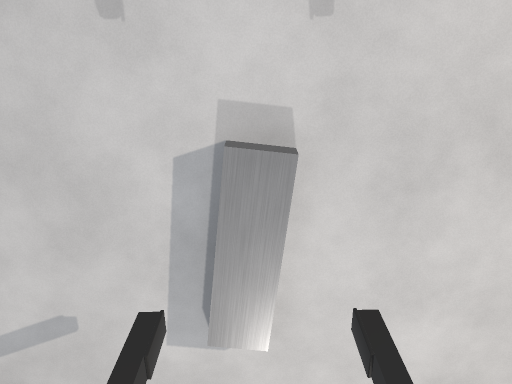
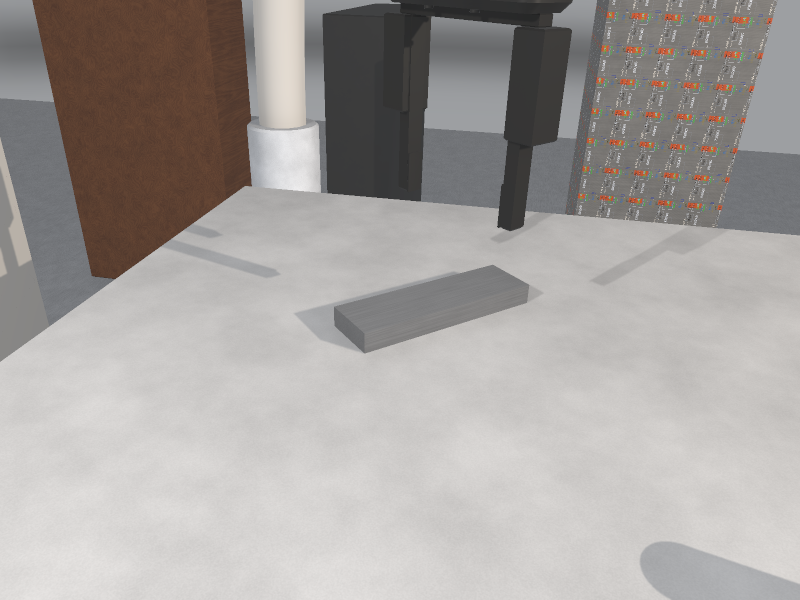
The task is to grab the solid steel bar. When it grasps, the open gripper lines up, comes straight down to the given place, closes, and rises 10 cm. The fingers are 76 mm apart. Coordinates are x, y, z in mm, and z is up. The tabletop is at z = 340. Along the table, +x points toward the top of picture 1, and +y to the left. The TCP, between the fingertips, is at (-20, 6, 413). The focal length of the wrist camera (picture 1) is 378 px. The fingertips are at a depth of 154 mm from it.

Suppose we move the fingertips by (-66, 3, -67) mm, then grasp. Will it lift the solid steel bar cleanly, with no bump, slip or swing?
No.

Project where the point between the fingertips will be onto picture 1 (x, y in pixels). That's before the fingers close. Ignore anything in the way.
(253, 334)

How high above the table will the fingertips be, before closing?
6 mm
